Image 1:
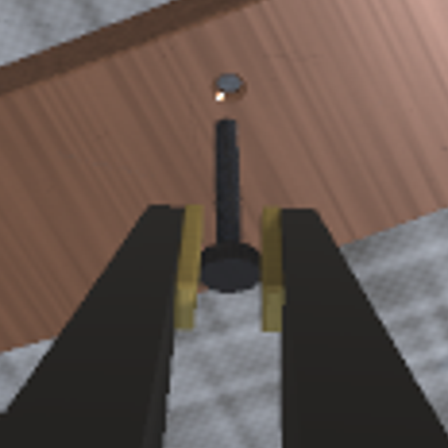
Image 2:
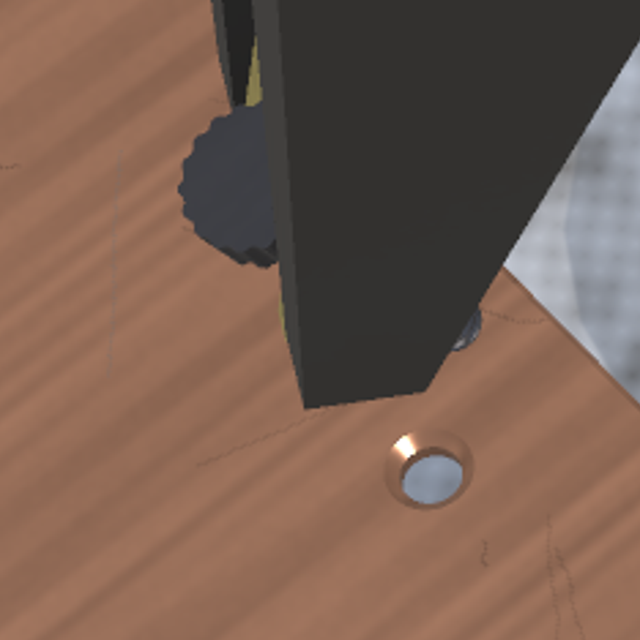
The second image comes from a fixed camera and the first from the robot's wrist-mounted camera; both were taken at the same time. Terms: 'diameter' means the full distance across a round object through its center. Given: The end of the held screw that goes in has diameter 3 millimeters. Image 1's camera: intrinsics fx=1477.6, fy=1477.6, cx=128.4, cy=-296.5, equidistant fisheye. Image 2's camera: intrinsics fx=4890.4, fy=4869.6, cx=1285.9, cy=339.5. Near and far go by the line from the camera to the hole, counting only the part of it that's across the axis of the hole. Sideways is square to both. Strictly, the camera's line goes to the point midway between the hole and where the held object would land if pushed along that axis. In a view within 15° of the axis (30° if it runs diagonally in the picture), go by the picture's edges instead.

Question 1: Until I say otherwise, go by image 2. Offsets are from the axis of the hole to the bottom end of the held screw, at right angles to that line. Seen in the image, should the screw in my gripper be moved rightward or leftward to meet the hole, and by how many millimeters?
Leftward, 3.6 mm
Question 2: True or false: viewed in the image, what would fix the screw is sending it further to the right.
False
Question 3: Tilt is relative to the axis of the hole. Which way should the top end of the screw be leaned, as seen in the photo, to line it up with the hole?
Right
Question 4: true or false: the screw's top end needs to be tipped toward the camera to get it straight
false
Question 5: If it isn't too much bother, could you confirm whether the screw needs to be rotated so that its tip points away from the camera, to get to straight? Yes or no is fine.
No
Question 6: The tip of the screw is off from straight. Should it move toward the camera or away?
toward
